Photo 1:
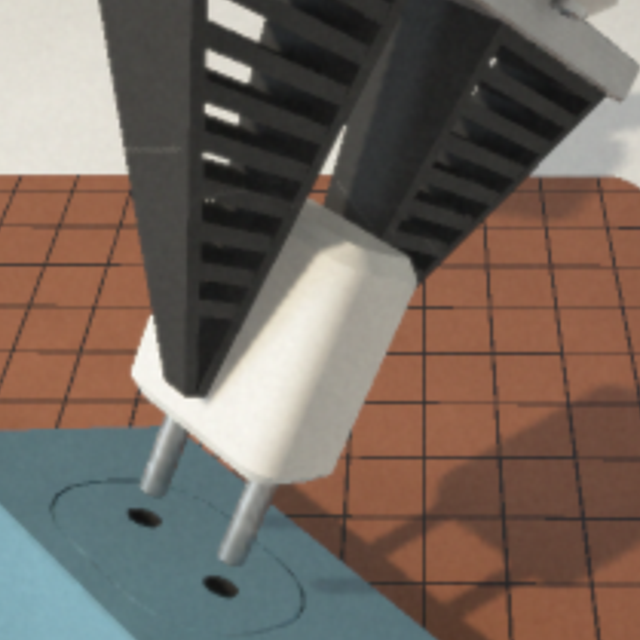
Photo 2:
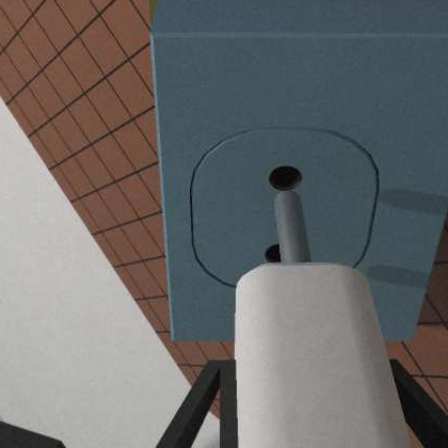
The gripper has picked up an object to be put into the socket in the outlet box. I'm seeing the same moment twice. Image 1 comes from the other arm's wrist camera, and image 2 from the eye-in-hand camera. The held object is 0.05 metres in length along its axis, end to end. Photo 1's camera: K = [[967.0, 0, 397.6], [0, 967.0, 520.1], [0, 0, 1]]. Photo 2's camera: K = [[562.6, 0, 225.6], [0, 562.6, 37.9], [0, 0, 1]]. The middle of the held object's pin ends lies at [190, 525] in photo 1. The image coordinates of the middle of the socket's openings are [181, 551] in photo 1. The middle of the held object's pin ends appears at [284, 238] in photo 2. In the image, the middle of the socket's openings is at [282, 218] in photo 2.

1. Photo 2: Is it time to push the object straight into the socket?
Yes. It's lined up and straight, so push it straight in.
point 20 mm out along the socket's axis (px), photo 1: [225, 439]
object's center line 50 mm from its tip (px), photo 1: [313, 214]
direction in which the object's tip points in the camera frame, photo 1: [-0.41, 0.83, 0.38]
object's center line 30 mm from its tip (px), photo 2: [307, 427]
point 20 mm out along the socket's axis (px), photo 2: [294, 320]
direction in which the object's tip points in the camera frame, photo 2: [-0.01, -0.49, 0.87]
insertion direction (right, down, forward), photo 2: [0.00, -0.49, 0.87]
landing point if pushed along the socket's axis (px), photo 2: [281, 217]
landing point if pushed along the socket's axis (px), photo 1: [180, 550]
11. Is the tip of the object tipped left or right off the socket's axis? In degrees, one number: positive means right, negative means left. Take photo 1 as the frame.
0
